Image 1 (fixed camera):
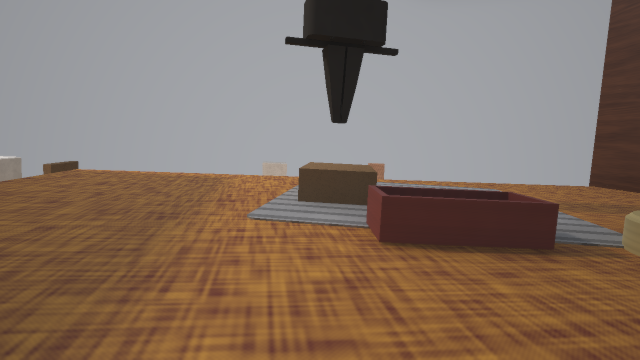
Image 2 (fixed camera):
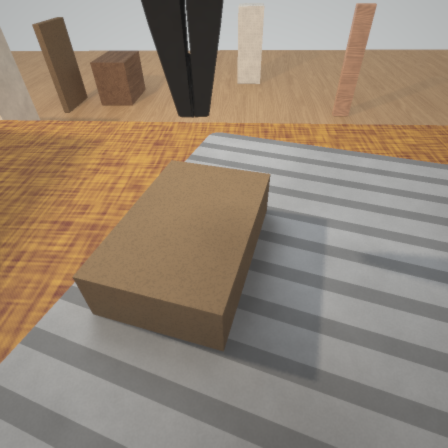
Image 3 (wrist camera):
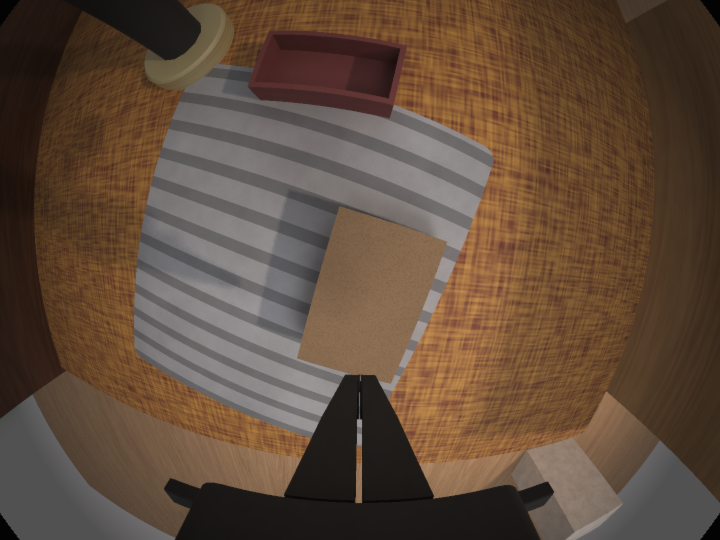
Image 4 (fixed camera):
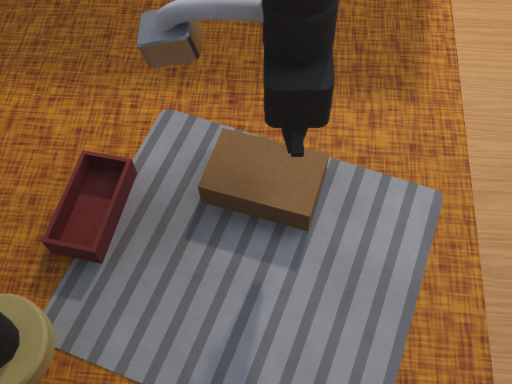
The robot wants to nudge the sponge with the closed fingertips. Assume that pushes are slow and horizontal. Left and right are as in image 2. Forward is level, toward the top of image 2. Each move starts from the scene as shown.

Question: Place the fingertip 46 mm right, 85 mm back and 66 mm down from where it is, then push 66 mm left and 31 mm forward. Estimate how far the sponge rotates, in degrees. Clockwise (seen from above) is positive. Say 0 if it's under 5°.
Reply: 36

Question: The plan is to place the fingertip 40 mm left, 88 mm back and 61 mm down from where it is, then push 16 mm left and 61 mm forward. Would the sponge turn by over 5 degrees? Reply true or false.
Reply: true

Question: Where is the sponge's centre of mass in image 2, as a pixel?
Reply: (192, 235)
